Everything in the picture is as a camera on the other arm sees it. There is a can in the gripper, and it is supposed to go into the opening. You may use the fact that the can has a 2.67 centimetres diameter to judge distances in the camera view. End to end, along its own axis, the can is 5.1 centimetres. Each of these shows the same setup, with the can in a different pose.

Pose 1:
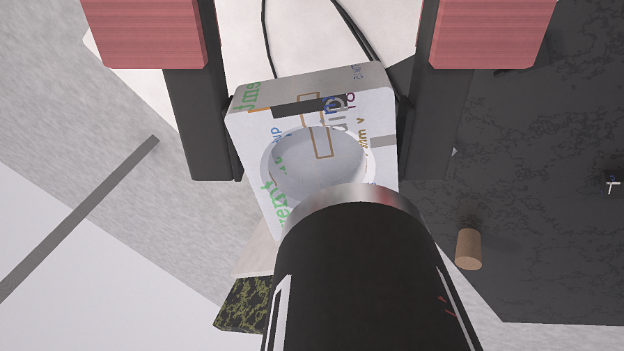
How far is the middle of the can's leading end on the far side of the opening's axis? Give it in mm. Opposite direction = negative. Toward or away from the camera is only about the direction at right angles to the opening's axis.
-11

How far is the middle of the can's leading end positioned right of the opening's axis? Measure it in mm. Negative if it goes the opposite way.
7

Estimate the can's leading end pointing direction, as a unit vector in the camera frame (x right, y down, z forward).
[0.01, -0.47, 0.88]

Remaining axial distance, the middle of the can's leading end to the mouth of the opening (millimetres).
32 mm

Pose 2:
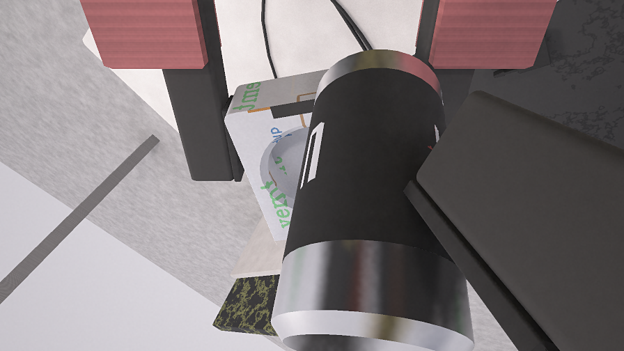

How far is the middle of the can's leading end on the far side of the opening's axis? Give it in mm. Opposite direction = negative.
-24

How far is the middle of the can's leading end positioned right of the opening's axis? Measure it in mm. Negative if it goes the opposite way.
17

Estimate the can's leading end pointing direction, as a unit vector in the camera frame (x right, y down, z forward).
[0.13, -0.80, 0.59]

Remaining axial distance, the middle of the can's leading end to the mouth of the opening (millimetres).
5 mm

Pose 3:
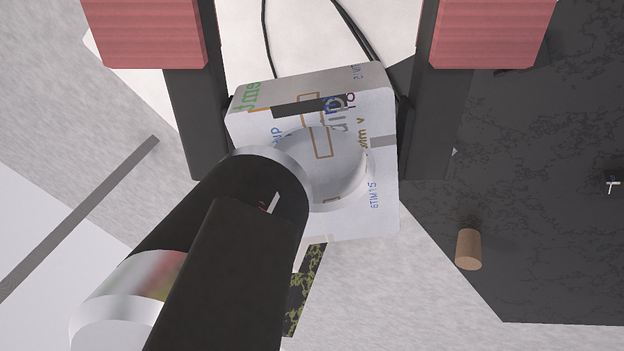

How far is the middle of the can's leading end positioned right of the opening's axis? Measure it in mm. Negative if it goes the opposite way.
-14

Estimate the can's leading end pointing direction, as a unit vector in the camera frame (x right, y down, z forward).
[0.16, -0.45, 0.88]

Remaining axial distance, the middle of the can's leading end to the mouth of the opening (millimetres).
6 mm

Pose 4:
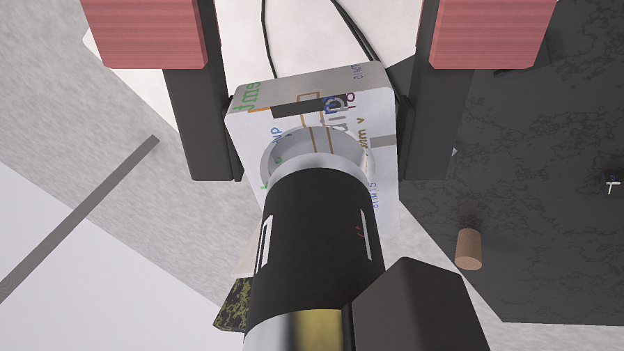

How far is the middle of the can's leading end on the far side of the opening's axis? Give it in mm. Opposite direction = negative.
0

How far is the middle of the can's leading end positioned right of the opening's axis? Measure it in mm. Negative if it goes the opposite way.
0

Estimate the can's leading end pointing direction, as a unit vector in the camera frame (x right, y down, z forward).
[-0.01, -0.64, 0.77]

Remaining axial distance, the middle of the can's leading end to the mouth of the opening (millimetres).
6 mm

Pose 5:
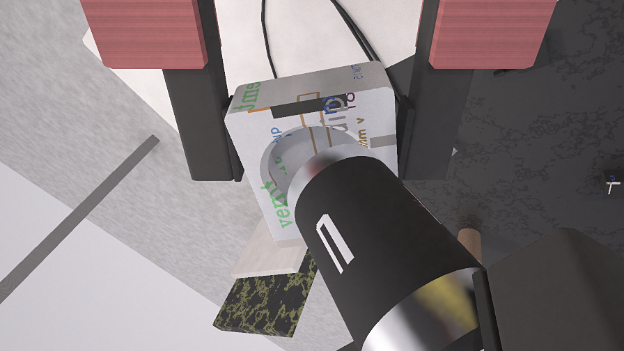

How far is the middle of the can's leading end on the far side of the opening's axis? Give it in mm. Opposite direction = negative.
-1

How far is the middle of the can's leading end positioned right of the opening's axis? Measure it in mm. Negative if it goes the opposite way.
4

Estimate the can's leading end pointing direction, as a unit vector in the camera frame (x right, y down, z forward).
[-0.39, -0.56, 0.73]

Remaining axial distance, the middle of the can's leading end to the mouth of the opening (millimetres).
6 mm

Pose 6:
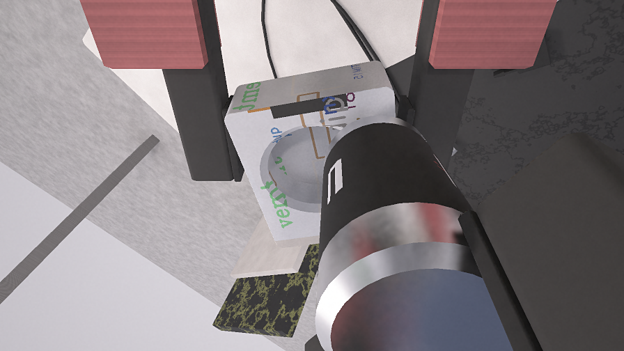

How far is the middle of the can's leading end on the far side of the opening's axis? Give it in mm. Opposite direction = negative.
-5

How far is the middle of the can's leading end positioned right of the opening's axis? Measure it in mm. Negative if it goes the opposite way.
16

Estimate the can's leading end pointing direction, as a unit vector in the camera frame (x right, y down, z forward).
[0.04, -0.44, 0.90]

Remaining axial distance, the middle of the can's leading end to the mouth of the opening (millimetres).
4 mm
